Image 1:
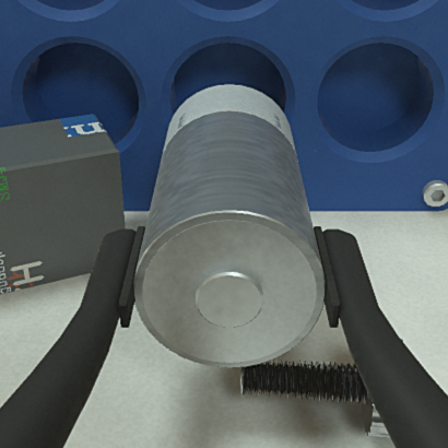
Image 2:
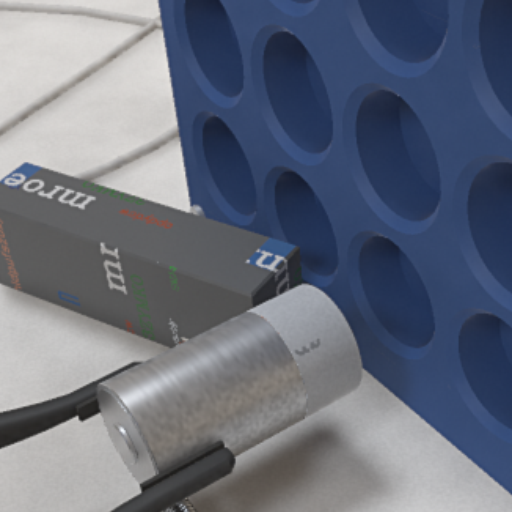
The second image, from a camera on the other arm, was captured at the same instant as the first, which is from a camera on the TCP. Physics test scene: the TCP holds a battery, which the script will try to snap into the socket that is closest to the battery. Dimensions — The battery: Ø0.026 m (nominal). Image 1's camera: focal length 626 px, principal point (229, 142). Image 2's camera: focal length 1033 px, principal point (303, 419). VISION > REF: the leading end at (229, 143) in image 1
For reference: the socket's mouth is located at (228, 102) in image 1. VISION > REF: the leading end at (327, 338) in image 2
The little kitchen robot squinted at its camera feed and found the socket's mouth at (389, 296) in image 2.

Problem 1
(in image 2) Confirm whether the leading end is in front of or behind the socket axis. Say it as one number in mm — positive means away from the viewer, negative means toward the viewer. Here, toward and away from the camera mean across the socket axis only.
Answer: +2
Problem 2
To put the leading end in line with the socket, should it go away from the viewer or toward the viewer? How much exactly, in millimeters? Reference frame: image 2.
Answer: toward, 2 mm
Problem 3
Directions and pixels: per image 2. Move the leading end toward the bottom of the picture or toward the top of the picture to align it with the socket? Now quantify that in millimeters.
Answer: up, 2 mm
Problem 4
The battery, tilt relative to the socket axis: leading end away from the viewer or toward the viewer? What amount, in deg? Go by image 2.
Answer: 0°
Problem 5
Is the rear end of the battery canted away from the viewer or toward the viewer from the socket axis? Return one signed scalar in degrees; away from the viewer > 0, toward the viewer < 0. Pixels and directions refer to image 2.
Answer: 0
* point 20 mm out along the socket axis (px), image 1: (227, 137)
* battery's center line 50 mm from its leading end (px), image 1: (229, 295)
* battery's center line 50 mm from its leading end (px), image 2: (127, 442)
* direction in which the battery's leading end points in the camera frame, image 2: [0.81, -0.45, 0.38]
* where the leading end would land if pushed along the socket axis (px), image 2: (389, 305)
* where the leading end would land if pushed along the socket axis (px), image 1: (229, 112)
